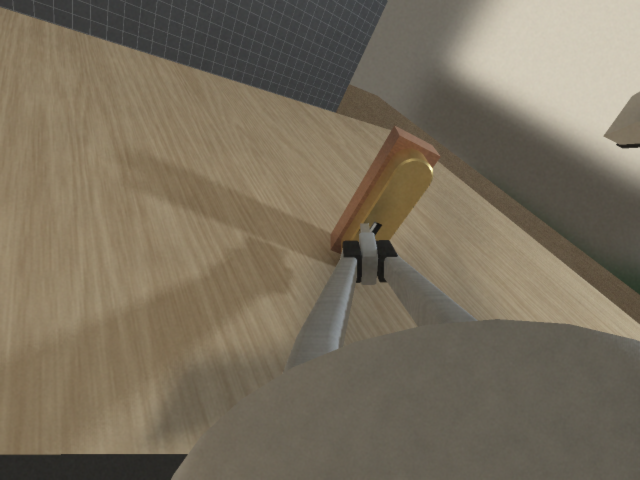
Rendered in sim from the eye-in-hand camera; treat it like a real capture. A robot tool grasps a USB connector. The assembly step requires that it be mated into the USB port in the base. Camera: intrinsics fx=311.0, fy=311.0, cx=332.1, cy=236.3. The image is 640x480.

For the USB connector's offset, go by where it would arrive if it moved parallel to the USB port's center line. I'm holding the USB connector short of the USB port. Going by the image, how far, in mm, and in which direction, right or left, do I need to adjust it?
4.5 mm, right
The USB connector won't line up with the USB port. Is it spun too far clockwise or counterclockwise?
It's spun 27° too far counterclockwise.
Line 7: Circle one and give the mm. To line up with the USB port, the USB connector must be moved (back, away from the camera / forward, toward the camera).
Back, away from the camera, 1.6 mm
